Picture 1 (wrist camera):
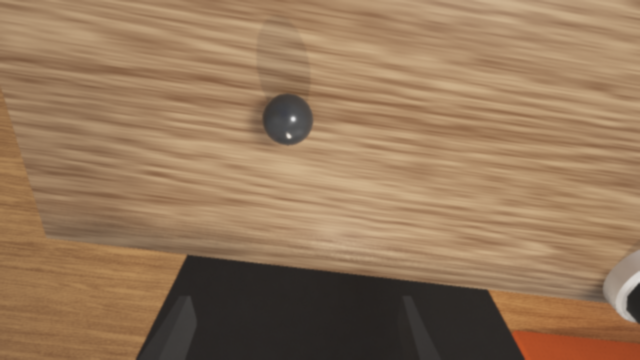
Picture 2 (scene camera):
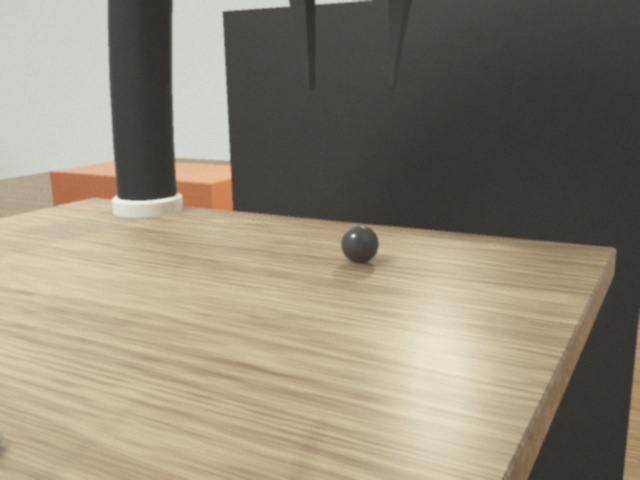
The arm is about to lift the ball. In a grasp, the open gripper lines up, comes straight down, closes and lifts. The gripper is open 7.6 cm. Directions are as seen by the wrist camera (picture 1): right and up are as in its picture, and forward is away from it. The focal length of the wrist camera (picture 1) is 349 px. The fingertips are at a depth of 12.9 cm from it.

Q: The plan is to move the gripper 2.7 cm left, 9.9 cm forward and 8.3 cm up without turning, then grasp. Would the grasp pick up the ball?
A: No.

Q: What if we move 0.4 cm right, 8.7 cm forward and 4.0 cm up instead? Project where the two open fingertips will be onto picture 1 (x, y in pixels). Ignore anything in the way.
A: [250, 192] and [373, 192]

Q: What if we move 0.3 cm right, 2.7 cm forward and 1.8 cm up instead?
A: [221, 245] and [391, 245]

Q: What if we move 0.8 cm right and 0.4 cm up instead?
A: [216, 297] and [421, 297]

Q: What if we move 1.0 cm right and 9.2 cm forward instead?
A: [261, 255] and [381, 254]
